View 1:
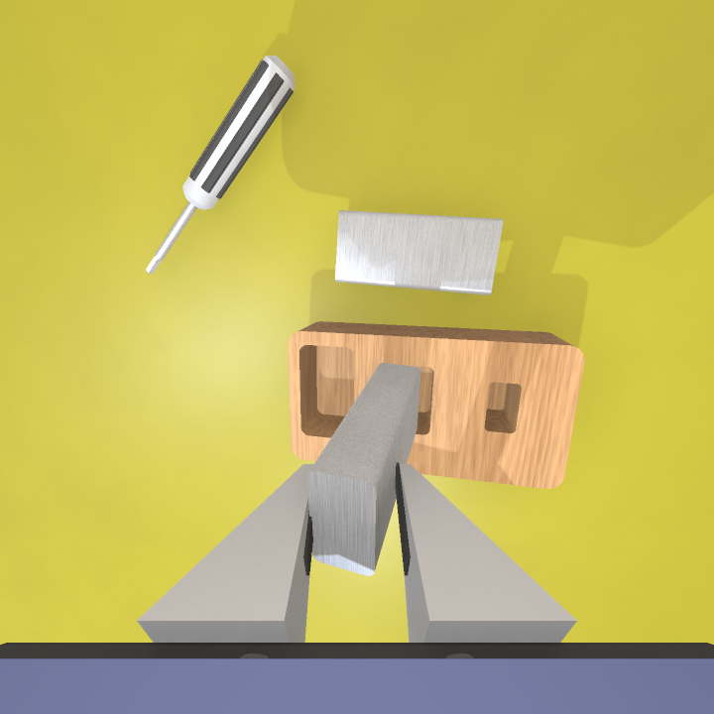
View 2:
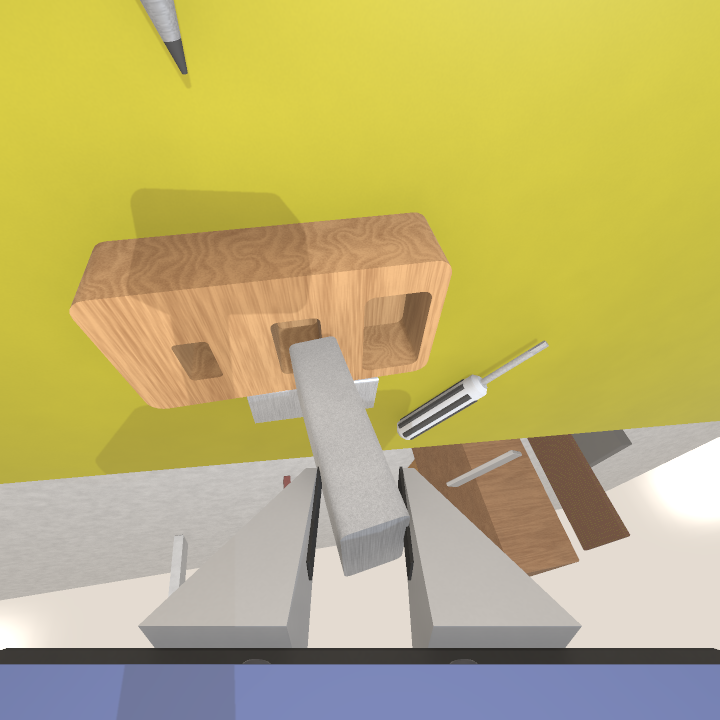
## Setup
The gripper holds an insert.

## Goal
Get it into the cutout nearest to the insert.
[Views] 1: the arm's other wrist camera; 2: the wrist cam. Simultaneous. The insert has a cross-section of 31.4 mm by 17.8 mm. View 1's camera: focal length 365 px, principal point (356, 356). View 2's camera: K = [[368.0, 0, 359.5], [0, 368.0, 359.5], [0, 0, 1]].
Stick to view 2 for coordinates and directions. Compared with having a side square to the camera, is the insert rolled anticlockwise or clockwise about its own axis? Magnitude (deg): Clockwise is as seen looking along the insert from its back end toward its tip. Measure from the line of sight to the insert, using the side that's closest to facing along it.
Clockwise, 8°
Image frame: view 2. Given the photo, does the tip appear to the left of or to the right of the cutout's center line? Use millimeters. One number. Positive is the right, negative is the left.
5
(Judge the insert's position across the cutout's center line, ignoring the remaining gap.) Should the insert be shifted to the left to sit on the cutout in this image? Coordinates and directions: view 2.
Yes
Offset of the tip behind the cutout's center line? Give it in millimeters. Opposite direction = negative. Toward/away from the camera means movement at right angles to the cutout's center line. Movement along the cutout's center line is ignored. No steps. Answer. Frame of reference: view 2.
4
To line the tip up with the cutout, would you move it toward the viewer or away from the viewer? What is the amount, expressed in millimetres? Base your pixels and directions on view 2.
Toward, 4 mm
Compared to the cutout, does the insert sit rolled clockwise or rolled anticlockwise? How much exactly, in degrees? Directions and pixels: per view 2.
Clockwise, 1°
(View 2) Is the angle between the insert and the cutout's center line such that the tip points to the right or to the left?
Left
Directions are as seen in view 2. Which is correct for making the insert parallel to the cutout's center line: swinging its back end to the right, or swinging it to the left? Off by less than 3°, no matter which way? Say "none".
Left
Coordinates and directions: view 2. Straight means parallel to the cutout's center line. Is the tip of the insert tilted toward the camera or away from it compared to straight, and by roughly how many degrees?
Away from the camera, 8°
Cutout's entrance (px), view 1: (410, 400)
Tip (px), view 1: (397, 398)
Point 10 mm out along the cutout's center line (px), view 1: (409, 408)
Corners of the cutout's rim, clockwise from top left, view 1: (391, 364), (434, 367), (429, 435), (388, 431)
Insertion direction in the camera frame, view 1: [0.19, -0.24, 0.95]
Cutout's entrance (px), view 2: (299, 348)
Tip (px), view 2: (316, 370)
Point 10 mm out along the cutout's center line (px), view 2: (302, 368)
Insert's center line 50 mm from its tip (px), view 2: (353, 484)
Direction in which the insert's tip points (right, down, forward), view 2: [-0.30, -0.67, 0.68]
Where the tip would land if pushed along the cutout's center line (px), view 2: (313, 352)
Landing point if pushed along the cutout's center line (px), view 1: (399, 391)
